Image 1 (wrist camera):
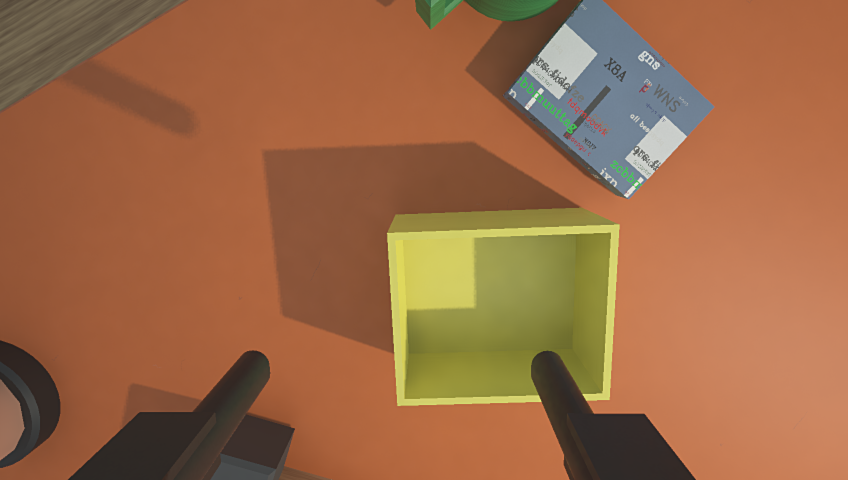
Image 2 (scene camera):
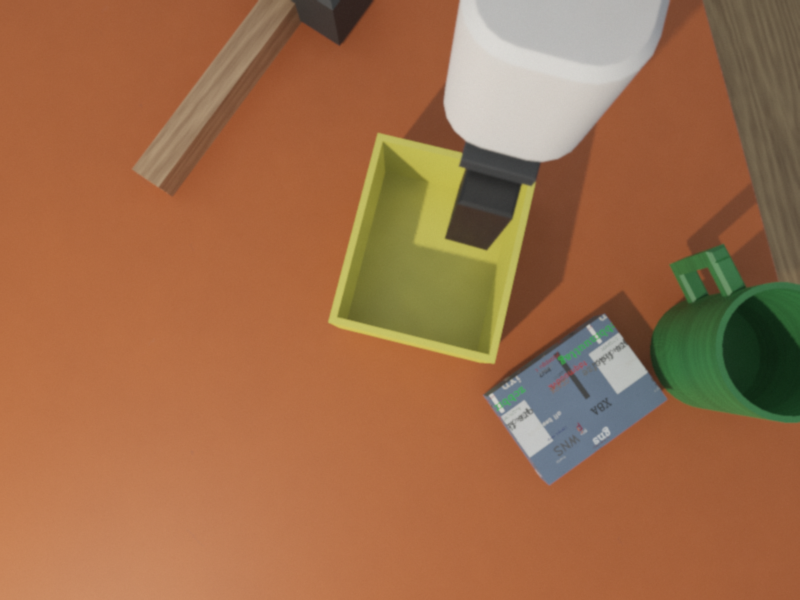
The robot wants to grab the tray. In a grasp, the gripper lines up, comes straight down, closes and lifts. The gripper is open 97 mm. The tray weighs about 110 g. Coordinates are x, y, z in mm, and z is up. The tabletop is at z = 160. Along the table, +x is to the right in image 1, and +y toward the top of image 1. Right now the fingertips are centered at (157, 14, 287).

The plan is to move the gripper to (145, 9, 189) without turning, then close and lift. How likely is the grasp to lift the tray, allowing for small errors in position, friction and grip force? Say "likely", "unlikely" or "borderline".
likely
